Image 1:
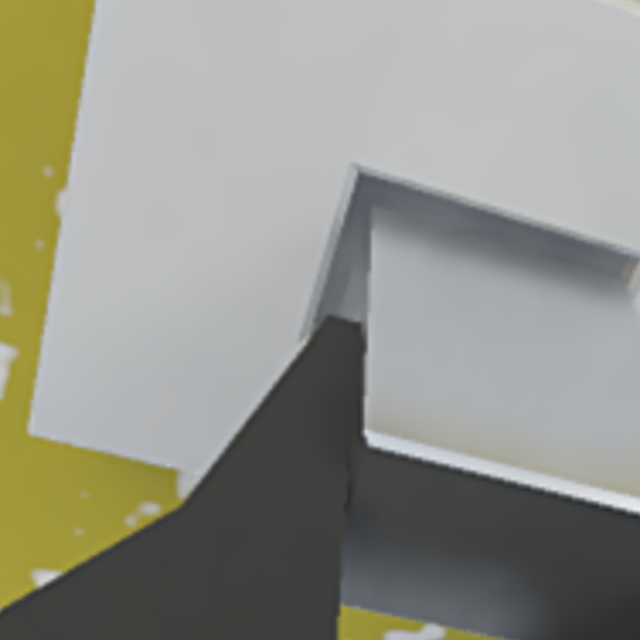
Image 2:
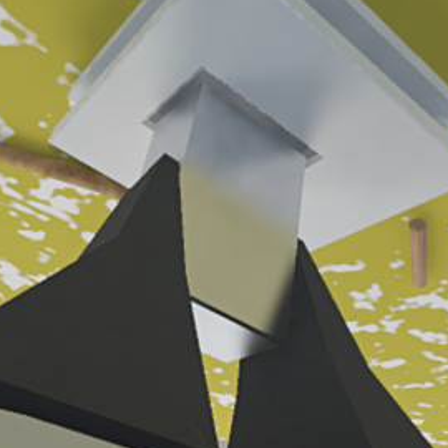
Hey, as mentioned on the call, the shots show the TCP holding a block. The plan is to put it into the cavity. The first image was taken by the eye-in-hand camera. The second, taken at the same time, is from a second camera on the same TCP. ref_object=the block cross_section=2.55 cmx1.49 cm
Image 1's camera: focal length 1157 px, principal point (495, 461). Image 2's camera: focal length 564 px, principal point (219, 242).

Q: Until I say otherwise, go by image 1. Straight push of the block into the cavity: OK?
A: Yes. It's lined up and straight, so slide it straight in.
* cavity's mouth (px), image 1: (473, 301)
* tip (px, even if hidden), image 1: (476, 308)
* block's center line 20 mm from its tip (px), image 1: (490, 415)
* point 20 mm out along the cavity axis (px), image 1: (485, 407)
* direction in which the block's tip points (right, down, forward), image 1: [-0.07, -0.56, 0.82]
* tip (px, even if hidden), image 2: (231, 138)
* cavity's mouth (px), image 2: (232, 140)
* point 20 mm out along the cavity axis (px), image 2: (216, 224)
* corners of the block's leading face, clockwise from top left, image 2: (161, 121), (204, 83), (301, 155), (254, 183)
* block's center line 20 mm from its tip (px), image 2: (214, 223)
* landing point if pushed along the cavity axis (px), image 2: (232, 137)
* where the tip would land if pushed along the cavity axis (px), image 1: (476, 307)
